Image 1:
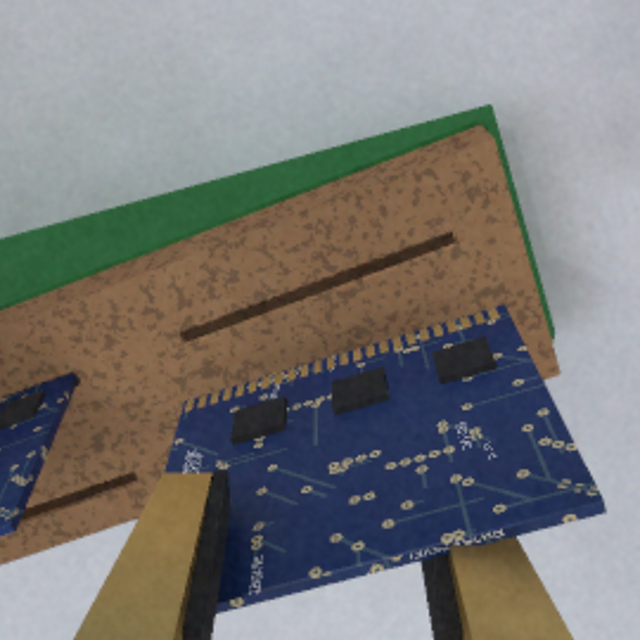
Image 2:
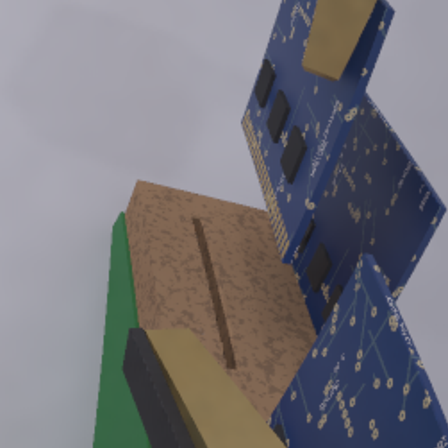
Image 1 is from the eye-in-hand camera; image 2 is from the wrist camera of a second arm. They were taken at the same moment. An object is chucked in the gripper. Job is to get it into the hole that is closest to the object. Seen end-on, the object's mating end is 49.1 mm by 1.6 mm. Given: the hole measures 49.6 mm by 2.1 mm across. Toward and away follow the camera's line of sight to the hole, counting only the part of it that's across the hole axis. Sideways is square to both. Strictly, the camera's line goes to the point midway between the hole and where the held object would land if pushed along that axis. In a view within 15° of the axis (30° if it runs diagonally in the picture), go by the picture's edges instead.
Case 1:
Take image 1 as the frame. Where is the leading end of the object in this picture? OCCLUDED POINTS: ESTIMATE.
(341, 358)
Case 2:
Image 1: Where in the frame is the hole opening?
(315, 289)
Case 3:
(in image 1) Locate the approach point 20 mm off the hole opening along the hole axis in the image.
(320, 342)
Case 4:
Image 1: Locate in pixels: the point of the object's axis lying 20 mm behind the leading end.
(345, 428)
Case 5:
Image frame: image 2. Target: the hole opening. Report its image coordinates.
(214, 284)
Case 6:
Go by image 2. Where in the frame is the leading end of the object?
(263, 186)
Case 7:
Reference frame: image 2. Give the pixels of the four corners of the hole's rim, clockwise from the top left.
(192, 215), (201, 217), (238, 368), (228, 366)
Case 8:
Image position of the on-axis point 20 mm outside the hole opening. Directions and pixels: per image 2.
(250, 202)
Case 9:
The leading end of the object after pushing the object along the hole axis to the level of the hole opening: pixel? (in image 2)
(221, 279)
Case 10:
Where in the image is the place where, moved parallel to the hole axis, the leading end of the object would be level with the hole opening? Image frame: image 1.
(332, 295)
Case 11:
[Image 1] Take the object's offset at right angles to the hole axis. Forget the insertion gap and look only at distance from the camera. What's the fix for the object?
Move it toward the camera.
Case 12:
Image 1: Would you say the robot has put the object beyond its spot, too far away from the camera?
Yes
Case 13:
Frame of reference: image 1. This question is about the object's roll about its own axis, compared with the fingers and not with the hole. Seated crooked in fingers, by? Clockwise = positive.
-18°
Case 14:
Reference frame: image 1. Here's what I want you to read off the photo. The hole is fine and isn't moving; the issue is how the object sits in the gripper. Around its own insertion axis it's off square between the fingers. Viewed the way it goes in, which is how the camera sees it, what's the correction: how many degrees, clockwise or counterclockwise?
18 degrees clockwise
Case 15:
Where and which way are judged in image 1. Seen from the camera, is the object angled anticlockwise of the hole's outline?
No
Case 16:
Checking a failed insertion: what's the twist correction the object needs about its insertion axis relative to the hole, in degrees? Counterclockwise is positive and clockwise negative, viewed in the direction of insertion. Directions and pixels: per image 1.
2°
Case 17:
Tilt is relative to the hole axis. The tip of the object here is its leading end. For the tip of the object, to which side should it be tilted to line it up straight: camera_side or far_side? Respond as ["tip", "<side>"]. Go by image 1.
["tip", "camera_side"]
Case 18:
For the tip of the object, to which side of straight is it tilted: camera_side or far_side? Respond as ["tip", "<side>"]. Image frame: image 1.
["tip", "far_side"]
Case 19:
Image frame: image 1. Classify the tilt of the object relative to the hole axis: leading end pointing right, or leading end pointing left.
right
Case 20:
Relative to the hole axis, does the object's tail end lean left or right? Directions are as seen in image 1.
left
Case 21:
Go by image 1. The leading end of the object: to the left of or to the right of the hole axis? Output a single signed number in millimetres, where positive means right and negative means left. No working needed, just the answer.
2.8
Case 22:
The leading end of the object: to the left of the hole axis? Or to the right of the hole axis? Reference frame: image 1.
right
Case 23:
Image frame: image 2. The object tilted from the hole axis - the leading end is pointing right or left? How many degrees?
1° right
